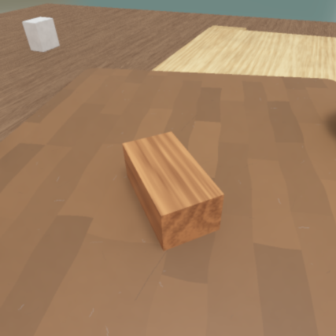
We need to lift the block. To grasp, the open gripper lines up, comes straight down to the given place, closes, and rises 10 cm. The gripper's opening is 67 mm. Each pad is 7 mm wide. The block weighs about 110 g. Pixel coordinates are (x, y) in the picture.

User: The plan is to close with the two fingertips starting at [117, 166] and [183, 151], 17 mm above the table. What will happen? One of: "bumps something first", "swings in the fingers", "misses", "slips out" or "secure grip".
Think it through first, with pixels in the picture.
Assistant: Way in: clear.
The fingers overlap it by 22 mm from their tips.
Width at the pads: 48 mm
Once gripped, the pads press on it head-on.
Weight: about 110 g
Center of mass: [167, 183], 43 mm horizontally from the middle of where it's gripped
The pads can hold that.
Answer: secure grip
